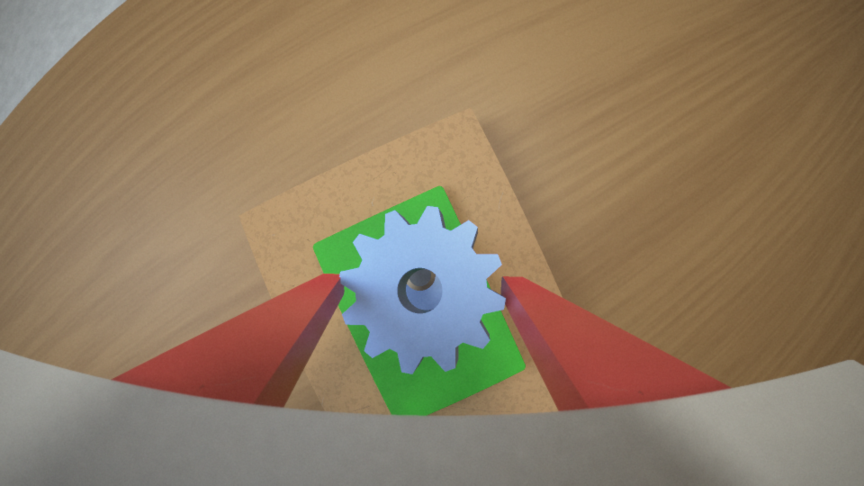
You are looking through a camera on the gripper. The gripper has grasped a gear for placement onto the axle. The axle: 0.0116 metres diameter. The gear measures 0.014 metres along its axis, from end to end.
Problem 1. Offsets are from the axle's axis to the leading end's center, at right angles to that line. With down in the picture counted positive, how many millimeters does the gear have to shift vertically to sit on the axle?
-5 mm
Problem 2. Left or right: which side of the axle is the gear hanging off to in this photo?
right
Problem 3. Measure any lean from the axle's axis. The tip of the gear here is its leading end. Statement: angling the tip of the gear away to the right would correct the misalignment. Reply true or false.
false
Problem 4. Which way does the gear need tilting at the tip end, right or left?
Left
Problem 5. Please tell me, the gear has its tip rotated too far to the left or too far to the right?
Too far to the right.
